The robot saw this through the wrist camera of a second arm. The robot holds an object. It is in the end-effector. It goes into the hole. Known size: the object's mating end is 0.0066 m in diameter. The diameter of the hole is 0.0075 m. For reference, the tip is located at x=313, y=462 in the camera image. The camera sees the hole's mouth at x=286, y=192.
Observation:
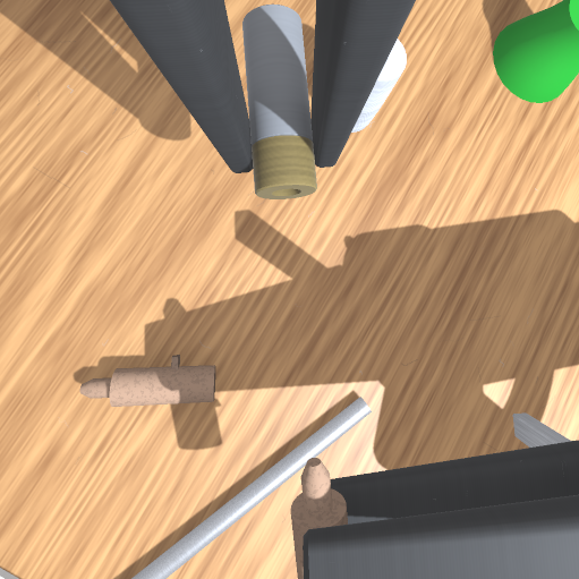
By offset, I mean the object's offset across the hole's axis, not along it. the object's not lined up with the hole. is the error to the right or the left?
to the right

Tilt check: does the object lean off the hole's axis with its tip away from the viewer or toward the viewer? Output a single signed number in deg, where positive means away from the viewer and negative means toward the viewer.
-12.3

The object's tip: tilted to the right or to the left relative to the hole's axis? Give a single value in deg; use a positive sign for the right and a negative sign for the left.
-0.8
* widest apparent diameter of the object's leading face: 14 px
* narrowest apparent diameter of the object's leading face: 9 px
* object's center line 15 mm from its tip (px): x=320, y=523
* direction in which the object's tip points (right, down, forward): [-0.10, -0.99, -0.09]
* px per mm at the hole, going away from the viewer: 0.9
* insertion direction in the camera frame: [-0.09, -0.99, 0.13]
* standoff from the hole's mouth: 63.0 mm
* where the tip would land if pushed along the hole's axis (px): x=290, y=191
